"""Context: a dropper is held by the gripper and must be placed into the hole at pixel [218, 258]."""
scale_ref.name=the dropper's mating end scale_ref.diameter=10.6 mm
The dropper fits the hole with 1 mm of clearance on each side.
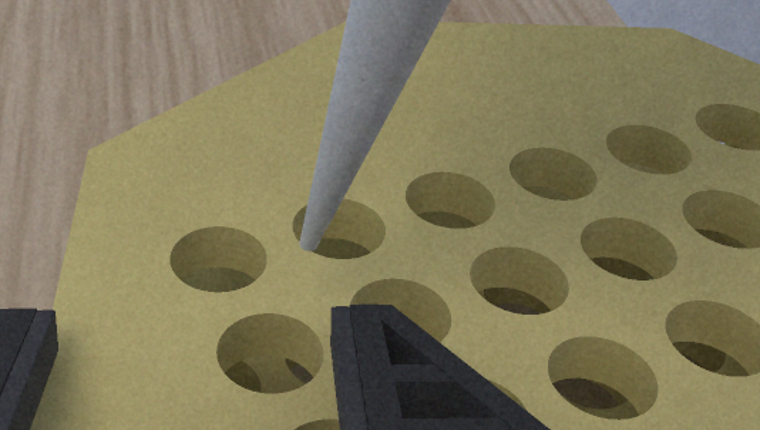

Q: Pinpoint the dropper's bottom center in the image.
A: [308, 244]
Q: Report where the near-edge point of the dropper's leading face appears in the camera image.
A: [308, 251]
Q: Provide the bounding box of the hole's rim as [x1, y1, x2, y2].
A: [170, 226, 267, 292]
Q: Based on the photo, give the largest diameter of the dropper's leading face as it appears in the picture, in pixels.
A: 18 px
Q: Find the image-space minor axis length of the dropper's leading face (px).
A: 13 px
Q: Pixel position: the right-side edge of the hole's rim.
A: [267, 260]
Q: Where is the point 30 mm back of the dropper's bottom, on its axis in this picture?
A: [379, 51]
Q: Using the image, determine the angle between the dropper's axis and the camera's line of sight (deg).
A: 43°
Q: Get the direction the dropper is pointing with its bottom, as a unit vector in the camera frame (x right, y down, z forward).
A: [-0.21, 0.71, 0.67]
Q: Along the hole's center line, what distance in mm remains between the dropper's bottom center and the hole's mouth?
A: 10.3 mm
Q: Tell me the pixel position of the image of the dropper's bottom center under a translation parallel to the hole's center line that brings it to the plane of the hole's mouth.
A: [303, 307]
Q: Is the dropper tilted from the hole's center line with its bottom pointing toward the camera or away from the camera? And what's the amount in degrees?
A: Away, 8°
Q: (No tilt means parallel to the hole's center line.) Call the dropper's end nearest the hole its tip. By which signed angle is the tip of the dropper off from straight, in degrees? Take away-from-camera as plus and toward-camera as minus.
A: +8°
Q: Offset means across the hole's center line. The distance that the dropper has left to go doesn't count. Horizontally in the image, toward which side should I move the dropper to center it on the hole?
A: The left.
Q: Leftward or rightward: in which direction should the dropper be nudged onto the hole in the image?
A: Leftward
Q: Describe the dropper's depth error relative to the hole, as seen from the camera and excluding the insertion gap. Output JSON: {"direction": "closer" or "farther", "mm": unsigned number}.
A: {"direction": "closer", "mm": 8.4}
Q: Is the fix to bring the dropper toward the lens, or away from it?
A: Away from the lens, 8.4 mm.
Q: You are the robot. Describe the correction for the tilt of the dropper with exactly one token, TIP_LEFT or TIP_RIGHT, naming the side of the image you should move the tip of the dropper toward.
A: TIP_RIGHT
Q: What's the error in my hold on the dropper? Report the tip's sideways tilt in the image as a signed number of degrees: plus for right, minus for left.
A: -10°
